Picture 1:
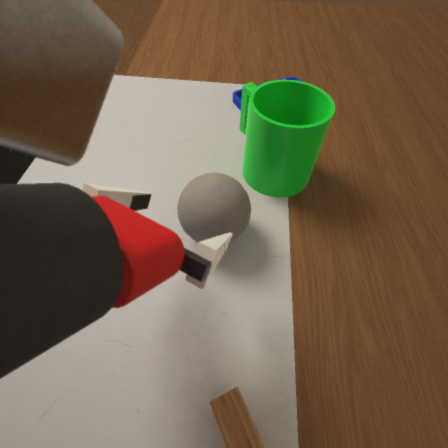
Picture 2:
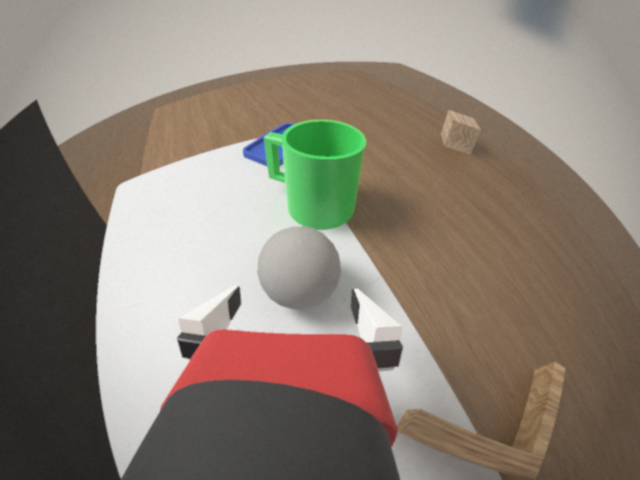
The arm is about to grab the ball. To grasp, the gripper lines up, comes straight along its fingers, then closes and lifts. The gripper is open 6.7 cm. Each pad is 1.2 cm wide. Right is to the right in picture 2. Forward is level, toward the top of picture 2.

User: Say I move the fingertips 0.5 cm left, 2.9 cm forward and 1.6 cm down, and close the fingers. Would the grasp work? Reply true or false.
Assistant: false

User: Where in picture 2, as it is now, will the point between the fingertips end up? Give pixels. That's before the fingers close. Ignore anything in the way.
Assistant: (291, 270)
